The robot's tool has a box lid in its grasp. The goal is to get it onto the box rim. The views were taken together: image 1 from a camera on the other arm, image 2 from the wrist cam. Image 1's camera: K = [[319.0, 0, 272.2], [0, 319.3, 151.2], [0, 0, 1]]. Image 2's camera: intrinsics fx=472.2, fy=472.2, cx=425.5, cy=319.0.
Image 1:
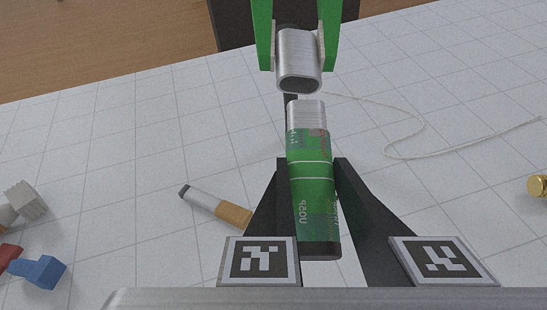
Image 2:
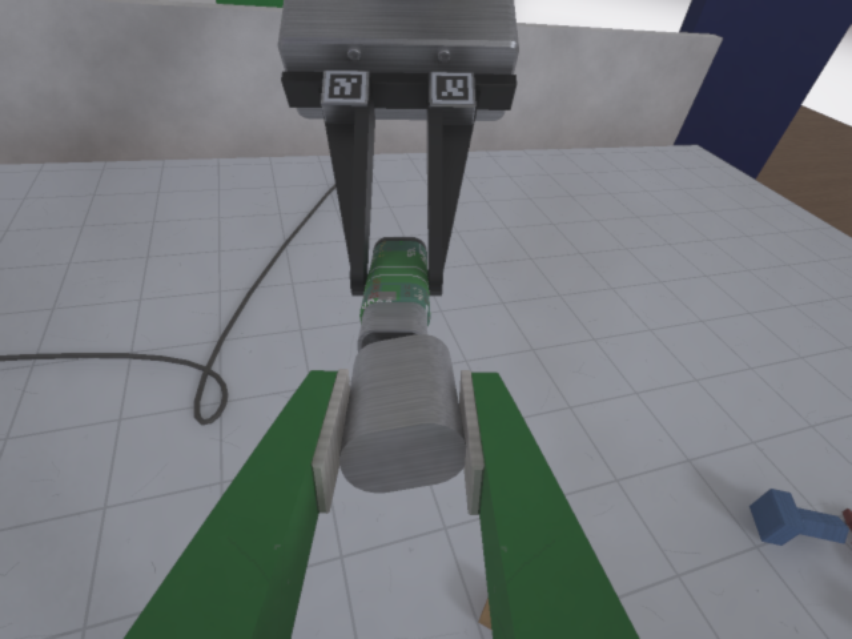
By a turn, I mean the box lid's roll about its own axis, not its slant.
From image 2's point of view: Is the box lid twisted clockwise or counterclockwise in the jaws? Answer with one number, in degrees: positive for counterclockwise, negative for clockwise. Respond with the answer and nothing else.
11

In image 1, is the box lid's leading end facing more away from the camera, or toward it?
Toward
